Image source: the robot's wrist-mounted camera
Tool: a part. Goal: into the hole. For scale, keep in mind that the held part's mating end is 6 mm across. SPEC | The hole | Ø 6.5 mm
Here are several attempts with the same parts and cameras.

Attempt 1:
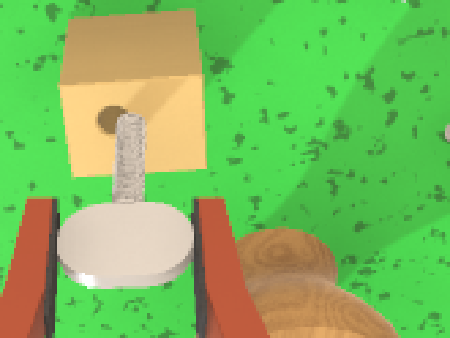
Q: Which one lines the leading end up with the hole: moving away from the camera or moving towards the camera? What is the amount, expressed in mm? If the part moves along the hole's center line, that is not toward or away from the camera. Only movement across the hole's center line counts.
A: 0 mm
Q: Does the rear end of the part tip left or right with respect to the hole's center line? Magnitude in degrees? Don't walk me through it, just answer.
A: Left, 1 degree
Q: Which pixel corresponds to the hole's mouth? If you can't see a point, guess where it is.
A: (114, 121)

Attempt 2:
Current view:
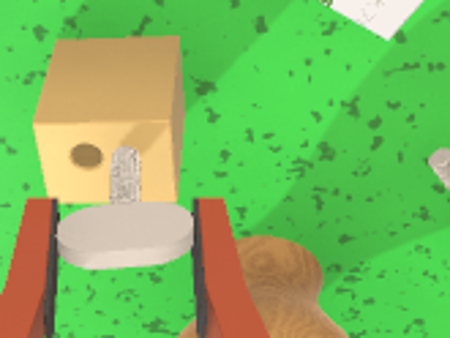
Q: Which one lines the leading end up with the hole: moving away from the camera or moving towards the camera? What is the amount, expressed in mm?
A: Away, 3 mm
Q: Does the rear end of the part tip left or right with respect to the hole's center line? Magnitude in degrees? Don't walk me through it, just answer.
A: Right, 3 degrees
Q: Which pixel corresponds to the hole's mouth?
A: (86, 157)

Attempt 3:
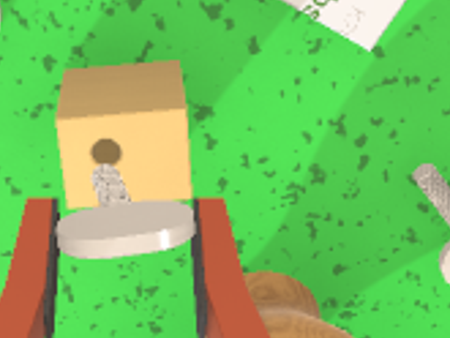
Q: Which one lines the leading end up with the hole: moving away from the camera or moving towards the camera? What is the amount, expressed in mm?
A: 0 mm
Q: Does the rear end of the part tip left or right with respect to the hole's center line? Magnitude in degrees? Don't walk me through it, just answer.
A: Right, 7 degrees
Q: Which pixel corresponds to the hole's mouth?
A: (106, 153)

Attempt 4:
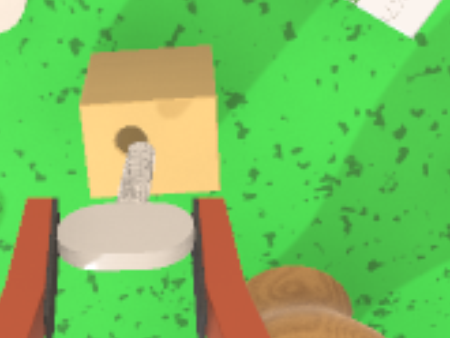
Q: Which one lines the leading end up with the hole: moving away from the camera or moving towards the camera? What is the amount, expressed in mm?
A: 0 mm
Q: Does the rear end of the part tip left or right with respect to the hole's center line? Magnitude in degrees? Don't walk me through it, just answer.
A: Left, 3 degrees
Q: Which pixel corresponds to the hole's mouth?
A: (131, 141)

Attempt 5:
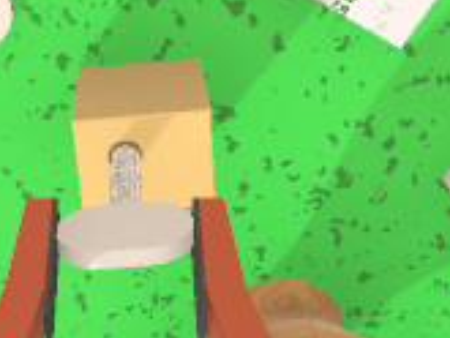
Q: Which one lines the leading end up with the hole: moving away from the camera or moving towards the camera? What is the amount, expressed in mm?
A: 0 mm
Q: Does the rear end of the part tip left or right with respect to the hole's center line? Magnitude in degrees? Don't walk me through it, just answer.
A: 0 degrees
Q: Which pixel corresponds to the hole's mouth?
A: (125, 156)

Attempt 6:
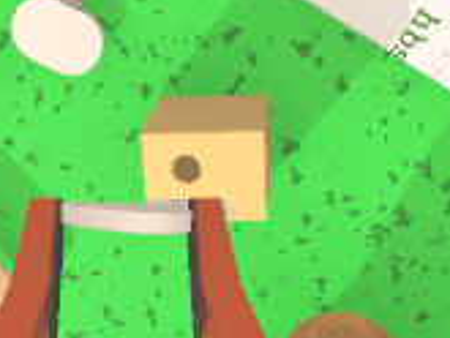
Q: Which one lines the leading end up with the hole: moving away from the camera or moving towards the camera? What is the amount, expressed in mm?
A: Away, 2 mm
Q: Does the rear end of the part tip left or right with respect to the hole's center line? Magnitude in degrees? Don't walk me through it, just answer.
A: Left, 31 degrees
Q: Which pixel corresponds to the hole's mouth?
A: (186, 169)

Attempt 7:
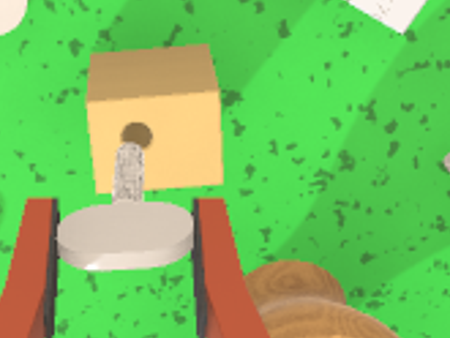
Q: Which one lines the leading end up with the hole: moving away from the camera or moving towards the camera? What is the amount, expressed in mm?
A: 0 mm
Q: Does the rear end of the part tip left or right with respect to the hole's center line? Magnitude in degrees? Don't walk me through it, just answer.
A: Left, 2 degrees
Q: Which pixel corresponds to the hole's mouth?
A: (137, 137)

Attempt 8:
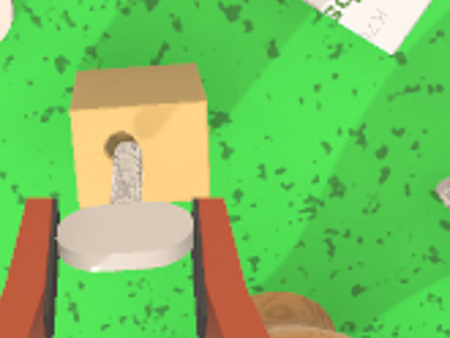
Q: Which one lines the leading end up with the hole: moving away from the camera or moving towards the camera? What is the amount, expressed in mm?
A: 0 mm
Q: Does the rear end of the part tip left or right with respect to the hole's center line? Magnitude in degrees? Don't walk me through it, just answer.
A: Left, 1 degree
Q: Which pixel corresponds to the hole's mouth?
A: (121, 148)
